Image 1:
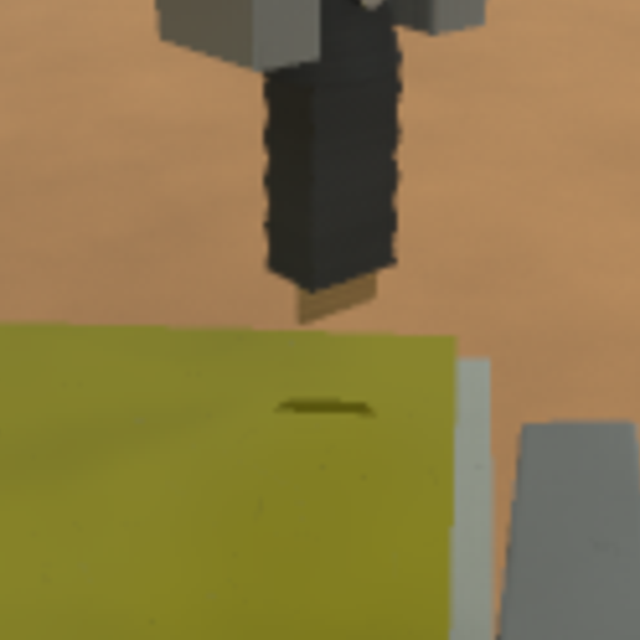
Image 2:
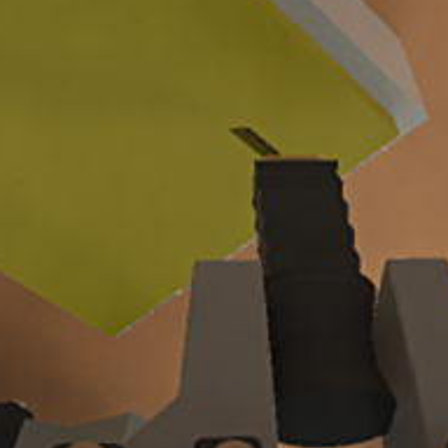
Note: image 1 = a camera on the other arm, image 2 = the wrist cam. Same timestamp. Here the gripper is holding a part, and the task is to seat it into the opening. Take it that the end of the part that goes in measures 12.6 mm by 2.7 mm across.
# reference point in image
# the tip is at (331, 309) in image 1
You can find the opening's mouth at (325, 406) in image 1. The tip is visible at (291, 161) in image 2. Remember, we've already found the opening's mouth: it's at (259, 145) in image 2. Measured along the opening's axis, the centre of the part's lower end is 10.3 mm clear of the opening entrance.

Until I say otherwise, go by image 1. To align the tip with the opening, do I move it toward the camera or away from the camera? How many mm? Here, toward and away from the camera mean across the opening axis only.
6.4 mm toward
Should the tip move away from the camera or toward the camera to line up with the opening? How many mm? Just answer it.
6.4 mm toward
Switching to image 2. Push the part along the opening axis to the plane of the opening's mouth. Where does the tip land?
(286, 125)
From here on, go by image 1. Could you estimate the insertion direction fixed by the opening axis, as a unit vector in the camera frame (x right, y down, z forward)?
[-0.05, 0.83, 0.56]
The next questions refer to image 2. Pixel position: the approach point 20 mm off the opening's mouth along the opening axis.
(265, 219)
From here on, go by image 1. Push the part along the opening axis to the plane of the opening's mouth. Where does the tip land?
(331, 381)
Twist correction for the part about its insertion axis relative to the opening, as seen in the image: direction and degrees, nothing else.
clockwise 45°
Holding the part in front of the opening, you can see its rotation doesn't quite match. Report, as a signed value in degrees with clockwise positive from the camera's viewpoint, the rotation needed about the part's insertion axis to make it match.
+45 degrees
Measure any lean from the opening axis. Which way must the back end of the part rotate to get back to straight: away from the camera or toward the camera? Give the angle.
Toward the camera, 2°
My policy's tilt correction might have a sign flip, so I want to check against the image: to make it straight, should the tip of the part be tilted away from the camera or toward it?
The tip should be tilted away from the camera.
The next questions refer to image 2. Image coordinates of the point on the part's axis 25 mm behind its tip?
(307, 264)
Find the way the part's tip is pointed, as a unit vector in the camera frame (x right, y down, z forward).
[0.00, -0.73, 0.69]
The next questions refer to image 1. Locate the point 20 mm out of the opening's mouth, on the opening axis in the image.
(325, 261)
